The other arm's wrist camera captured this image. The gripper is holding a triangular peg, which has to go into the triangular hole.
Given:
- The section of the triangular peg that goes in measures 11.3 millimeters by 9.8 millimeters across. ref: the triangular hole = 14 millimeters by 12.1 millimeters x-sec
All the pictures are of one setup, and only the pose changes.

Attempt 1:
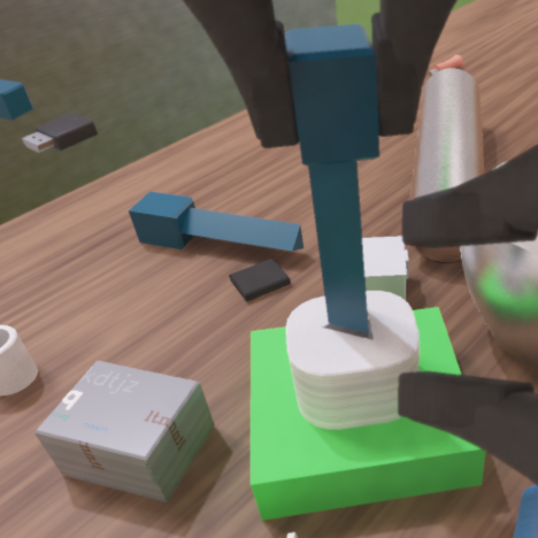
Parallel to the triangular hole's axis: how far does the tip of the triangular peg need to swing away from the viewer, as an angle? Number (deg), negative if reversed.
0
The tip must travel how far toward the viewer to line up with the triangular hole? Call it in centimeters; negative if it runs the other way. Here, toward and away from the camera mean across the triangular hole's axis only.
0.00
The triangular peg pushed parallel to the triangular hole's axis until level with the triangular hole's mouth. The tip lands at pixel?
[353, 323]
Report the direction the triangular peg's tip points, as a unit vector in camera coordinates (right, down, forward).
[0.03, 0.74, 0.67]

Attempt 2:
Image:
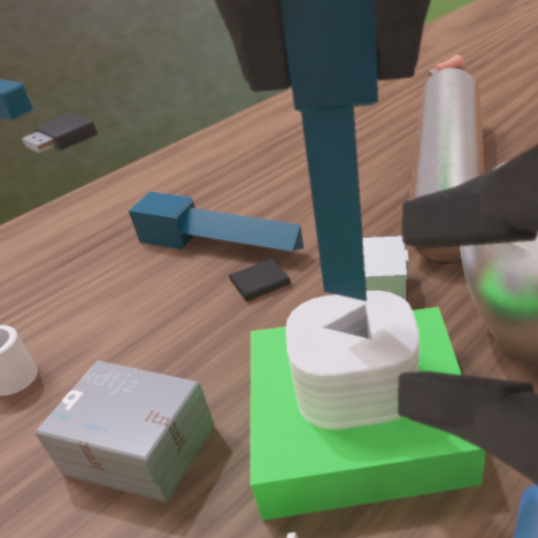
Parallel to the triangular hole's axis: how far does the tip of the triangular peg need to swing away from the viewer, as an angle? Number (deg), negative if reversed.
0
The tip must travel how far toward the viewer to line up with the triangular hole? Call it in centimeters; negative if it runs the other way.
-0.18
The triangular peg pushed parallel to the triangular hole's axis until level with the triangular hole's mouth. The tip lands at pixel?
[354, 327]
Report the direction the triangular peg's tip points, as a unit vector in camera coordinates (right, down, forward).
[0.03, 0.74, 0.67]

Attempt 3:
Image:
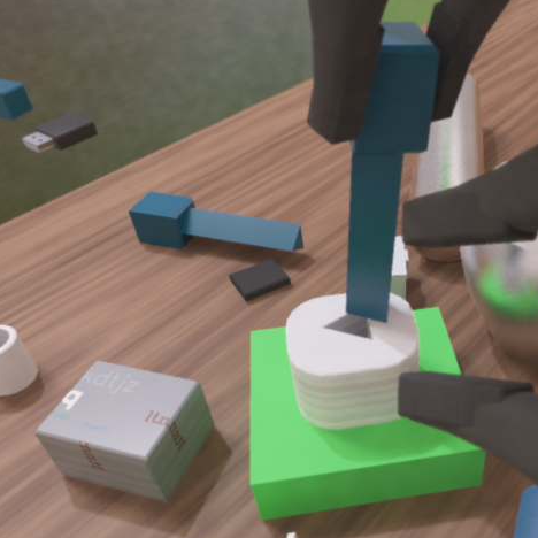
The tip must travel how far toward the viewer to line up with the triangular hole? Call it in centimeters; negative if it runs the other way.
0.38
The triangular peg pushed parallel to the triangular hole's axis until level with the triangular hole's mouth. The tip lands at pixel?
[370, 312]
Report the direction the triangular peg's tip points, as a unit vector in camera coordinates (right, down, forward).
[-0.08, 0.74, 0.66]

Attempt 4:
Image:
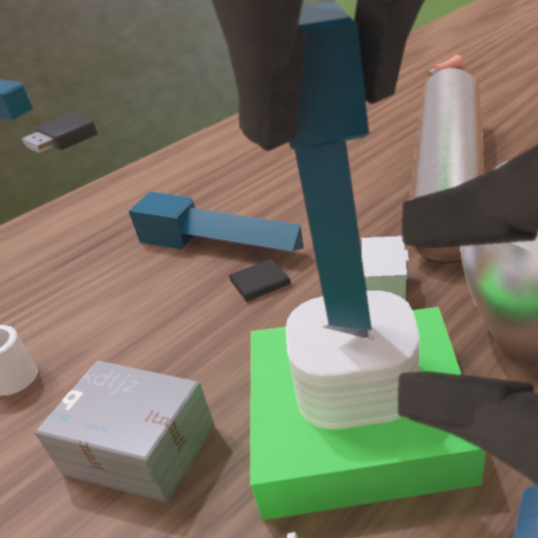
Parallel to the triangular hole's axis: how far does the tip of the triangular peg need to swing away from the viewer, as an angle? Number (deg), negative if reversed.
4
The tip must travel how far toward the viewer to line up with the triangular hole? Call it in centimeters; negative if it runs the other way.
-0.48
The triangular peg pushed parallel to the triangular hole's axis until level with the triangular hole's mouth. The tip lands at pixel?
[355, 335]
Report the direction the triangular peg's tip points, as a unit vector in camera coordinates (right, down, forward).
[0.09, 0.78, 0.62]

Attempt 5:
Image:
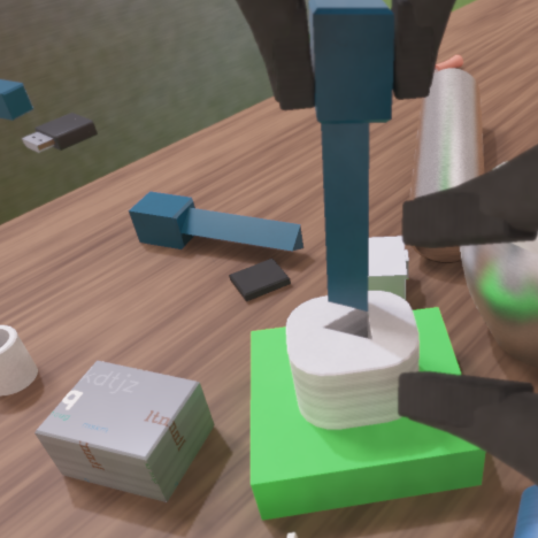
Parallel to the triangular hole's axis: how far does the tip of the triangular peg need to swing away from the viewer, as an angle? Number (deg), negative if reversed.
7
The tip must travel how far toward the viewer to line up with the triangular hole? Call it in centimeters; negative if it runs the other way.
0.39
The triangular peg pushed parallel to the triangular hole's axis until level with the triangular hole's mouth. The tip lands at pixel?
[354, 313]
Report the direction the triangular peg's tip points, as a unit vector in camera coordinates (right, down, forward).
[-0.03, 0.82, 0.58]

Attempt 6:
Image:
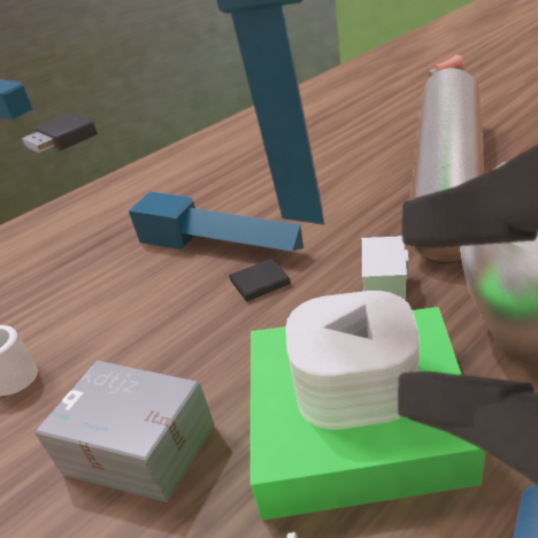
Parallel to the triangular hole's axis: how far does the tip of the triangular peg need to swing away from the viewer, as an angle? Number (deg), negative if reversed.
0
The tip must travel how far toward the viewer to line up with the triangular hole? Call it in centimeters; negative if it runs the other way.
0.97
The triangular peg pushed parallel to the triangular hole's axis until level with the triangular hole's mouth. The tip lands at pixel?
[321, 302]
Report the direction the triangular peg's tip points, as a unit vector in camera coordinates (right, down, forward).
[0.09, 0.73, 0.68]

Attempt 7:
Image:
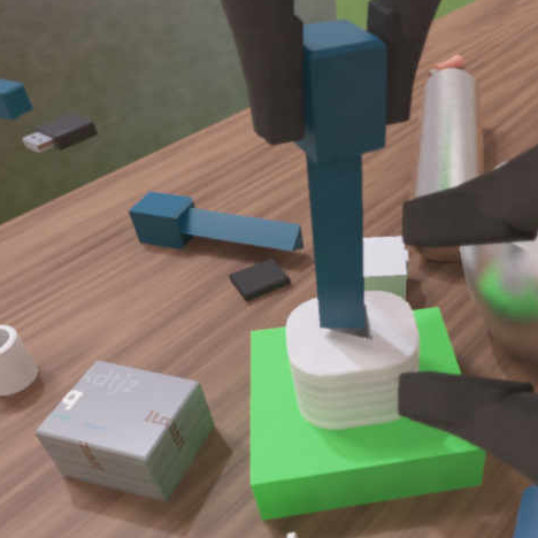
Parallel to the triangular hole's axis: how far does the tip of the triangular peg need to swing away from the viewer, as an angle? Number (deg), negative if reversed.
0
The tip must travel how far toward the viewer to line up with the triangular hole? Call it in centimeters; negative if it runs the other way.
-0.04
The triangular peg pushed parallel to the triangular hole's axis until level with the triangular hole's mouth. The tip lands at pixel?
[343, 325]
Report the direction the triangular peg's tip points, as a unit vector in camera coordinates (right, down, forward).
[-0.02, 0.75, 0.66]
